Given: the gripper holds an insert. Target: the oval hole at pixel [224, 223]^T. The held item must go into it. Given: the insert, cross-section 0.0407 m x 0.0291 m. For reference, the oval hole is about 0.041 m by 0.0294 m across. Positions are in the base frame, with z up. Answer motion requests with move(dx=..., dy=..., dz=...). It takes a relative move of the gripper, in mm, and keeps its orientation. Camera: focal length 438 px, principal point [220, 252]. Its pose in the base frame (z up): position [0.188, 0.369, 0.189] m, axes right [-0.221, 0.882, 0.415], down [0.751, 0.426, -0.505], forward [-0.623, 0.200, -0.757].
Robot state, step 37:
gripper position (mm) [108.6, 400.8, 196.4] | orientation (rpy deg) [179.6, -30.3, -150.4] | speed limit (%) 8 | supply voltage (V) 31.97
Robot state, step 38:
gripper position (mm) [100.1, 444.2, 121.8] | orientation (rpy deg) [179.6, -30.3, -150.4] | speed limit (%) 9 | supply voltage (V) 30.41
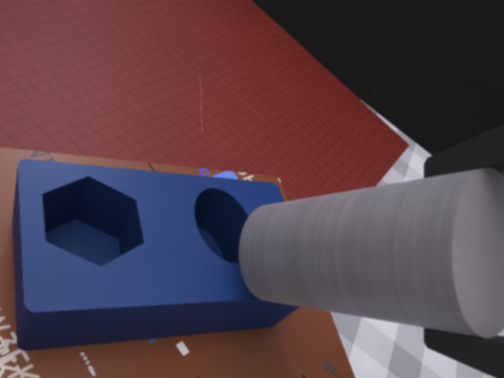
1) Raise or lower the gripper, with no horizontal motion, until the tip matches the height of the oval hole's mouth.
move(dx=0.0, dy=0.0, dz=-11.4)

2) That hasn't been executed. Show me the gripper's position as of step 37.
[108.6, 400.8, 196.4]

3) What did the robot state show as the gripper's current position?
[100.1, 444.2, 121.8]
